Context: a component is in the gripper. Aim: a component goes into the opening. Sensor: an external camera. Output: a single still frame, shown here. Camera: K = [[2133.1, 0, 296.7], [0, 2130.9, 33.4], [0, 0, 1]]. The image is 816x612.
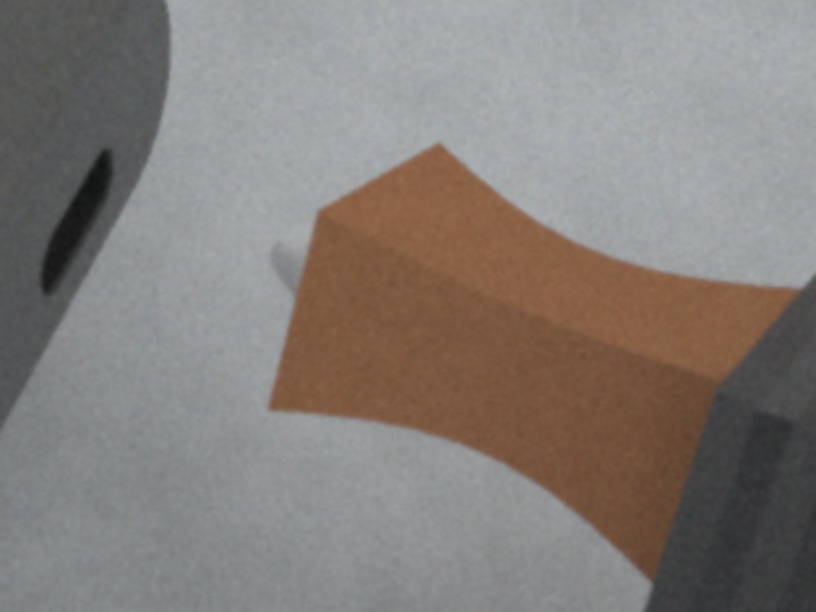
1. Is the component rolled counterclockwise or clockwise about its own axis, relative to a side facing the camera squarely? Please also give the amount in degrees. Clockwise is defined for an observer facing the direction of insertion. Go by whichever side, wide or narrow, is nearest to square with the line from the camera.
24.6° counterclockwise

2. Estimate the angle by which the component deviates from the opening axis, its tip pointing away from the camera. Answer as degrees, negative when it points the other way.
7.7

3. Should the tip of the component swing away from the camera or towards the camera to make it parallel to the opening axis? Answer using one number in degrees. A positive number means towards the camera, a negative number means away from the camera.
7.7

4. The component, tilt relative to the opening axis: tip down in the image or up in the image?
Up

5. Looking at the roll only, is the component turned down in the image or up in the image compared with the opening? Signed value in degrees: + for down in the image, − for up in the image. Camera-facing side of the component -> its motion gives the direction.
-26.2

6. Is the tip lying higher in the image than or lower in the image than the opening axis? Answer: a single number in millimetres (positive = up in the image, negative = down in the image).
3.1

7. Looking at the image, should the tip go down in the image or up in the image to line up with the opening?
Down

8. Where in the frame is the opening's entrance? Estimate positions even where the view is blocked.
(78, 220)

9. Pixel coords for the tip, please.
(291, 242)

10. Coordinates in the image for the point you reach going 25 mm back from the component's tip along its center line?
(514, 337)

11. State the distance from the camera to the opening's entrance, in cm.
22.2 cm

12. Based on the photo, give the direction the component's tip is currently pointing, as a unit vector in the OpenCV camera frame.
[-0.86, -0.33, 0.38]

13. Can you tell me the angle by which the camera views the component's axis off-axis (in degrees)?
69.9

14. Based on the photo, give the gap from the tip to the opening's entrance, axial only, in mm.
22.3

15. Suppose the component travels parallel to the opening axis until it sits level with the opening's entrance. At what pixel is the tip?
(87, 191)
